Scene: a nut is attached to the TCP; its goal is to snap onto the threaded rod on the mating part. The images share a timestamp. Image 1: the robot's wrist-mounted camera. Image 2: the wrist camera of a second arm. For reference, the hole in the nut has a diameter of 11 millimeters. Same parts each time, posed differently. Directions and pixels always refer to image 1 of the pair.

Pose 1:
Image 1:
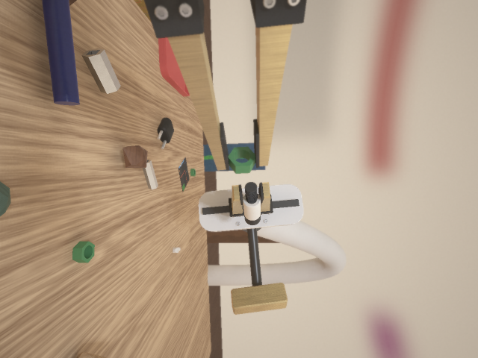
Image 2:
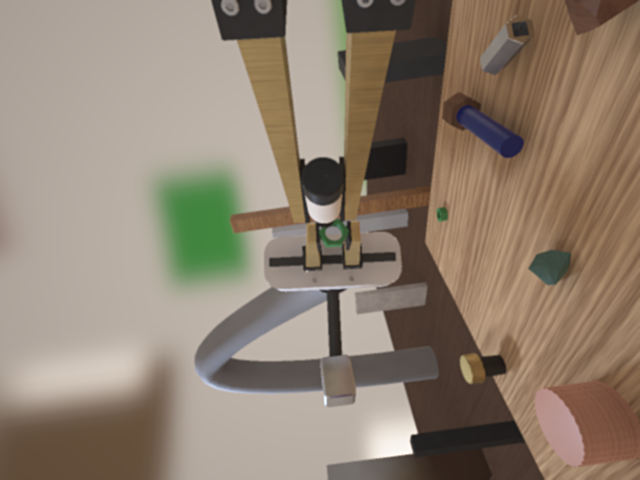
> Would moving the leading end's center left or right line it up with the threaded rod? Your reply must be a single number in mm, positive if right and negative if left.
5.3

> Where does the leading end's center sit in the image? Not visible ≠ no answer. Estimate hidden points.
(241, 164)

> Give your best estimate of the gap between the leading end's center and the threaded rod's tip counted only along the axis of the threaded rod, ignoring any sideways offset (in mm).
29.5

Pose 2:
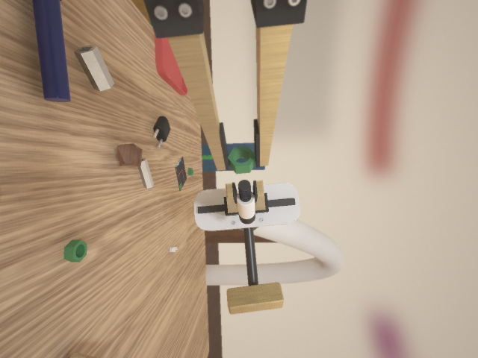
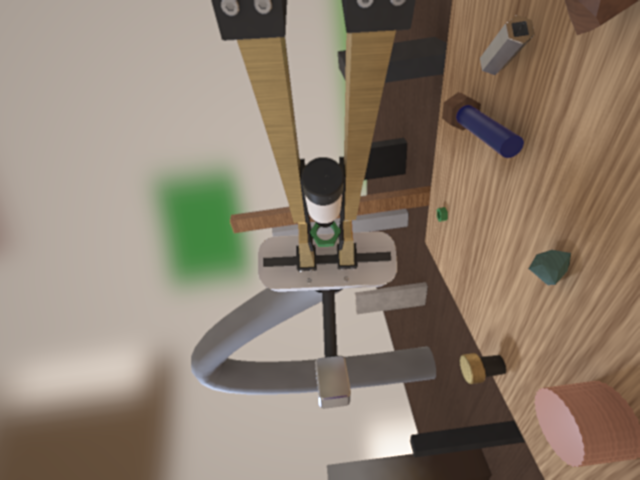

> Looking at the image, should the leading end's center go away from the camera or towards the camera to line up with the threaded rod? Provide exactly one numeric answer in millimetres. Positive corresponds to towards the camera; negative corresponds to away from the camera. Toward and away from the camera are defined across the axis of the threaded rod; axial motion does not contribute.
0.0

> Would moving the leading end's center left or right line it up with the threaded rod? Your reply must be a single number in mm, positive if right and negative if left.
0.0

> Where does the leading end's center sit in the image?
(242, 164)

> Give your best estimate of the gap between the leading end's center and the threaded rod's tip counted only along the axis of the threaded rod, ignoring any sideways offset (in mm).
26.0

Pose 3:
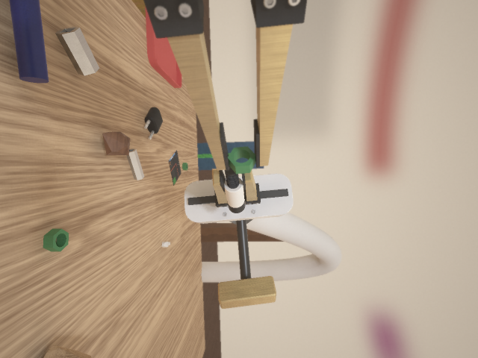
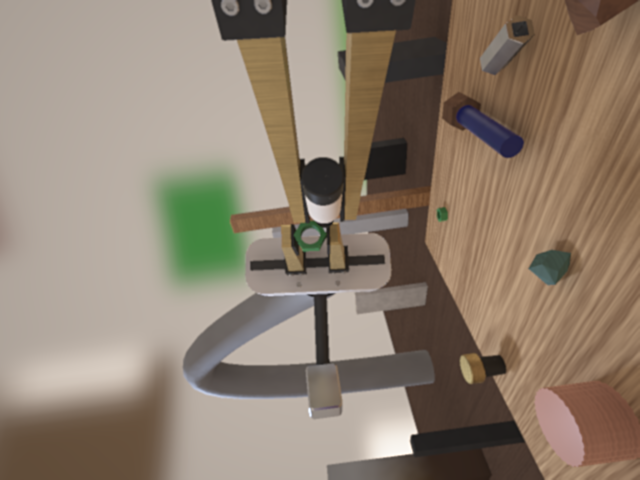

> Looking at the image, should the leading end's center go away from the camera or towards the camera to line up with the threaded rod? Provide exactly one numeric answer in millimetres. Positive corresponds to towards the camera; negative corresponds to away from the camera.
-5.3

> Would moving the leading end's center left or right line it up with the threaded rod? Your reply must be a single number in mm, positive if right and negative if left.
-8.4

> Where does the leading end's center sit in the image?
(242, 164)

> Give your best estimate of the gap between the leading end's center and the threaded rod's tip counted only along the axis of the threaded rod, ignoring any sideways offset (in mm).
11.7

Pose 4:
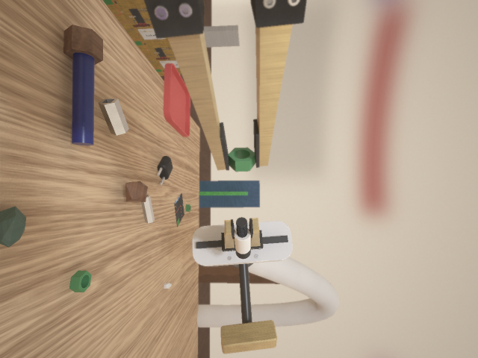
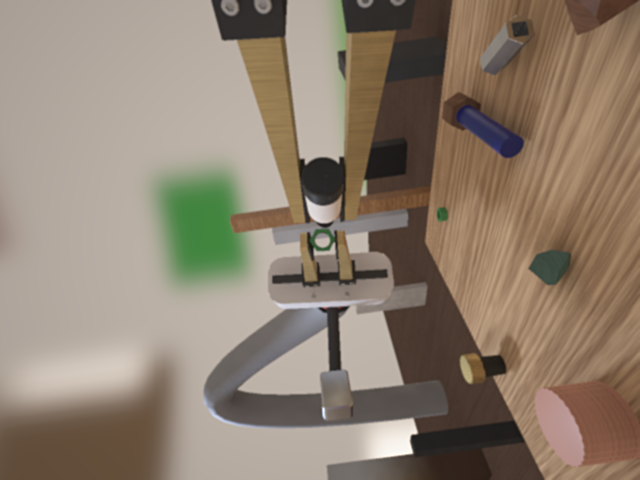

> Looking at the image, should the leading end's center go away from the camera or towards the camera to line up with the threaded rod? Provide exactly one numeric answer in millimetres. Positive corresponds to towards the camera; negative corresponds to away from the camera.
3.5

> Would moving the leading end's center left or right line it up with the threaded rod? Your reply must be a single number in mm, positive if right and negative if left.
-2.1

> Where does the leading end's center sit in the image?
(241, 164)

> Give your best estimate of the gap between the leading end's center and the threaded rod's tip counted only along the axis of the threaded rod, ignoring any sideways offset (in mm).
65.0

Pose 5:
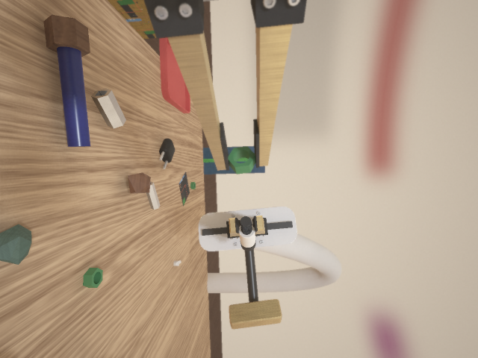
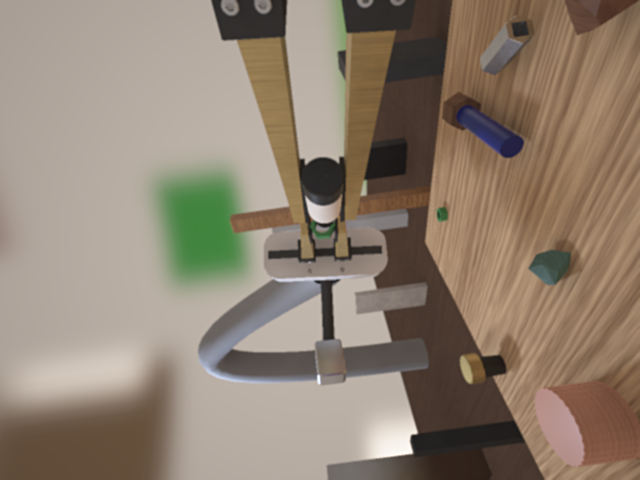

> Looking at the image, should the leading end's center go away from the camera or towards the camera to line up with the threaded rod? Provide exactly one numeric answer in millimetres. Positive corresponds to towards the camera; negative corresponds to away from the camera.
13.6

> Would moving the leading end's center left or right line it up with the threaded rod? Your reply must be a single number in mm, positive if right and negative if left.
-2.1

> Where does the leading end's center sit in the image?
(242, 164)

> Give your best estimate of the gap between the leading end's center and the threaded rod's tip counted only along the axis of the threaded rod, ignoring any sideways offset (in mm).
62.7
